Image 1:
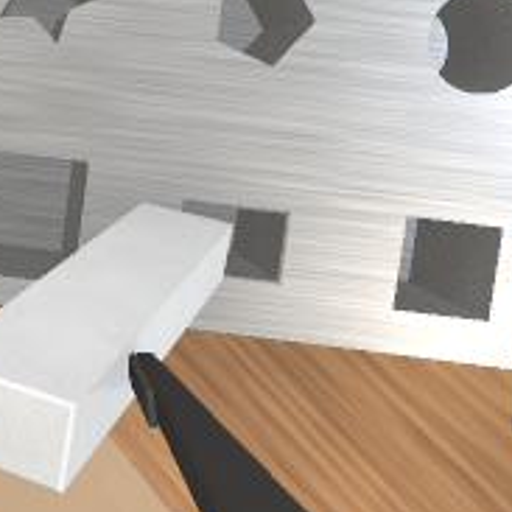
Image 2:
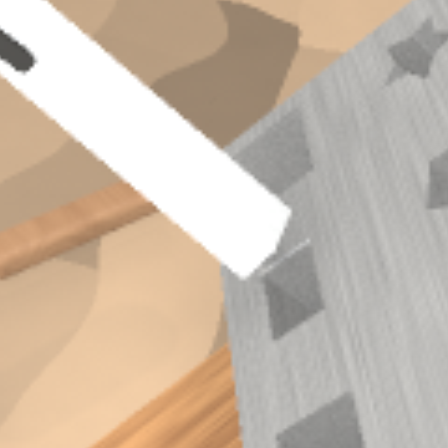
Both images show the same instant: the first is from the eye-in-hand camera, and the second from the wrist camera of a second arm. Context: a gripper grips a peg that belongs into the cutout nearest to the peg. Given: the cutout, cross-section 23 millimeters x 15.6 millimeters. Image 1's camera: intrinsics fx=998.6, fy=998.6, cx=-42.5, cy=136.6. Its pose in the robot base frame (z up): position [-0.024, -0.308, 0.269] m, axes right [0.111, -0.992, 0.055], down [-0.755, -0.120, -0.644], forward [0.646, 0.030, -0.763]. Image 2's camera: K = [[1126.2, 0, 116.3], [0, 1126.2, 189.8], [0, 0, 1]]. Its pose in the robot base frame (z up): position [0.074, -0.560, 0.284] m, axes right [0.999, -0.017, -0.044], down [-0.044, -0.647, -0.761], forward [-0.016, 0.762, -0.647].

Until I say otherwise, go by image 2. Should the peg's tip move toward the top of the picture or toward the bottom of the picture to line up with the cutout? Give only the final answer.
Down

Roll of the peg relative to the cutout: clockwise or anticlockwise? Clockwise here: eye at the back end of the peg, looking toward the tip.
Clockwise

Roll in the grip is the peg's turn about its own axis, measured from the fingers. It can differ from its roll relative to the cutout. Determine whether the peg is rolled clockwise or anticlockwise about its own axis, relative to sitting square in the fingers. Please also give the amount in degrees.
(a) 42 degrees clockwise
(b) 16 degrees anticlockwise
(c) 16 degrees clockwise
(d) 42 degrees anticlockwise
c

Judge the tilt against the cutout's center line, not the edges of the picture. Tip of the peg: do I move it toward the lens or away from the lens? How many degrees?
Away from the lens, 24°

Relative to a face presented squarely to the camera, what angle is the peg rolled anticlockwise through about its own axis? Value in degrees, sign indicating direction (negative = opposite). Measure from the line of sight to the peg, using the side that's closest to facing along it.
-30

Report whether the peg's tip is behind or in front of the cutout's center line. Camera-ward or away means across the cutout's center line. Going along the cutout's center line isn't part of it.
Behind

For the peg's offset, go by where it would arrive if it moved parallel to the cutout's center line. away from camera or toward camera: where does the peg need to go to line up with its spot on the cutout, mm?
toward camera, 10.6 mm

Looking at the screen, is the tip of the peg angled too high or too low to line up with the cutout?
Too low

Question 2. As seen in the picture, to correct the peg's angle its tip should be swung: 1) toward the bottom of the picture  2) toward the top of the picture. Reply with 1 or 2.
2
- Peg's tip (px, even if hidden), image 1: (182, 239)
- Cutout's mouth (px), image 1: (231, 242)
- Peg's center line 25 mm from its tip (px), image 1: (152, 269)
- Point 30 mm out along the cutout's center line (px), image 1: (267, 267)
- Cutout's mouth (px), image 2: (290, 290)
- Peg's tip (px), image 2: (269, 245)
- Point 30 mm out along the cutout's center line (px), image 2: (205, 228)
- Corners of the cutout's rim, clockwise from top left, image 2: (261, 273), (307, 241), (321, 307), (272, 340)
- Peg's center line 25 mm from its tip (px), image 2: (194, 181)
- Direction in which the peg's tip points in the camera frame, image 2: [0.76, 0.64, 0.05]
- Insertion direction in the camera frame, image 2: [0.73, 0.52, 0.45]
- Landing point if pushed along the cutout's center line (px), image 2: (283, 256)
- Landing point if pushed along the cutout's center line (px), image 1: (178, 235)

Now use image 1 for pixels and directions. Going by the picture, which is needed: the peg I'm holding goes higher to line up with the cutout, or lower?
lower

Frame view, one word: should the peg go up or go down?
down

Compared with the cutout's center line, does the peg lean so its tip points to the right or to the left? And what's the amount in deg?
24 degrees right

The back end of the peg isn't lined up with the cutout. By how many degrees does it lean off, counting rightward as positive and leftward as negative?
-24°
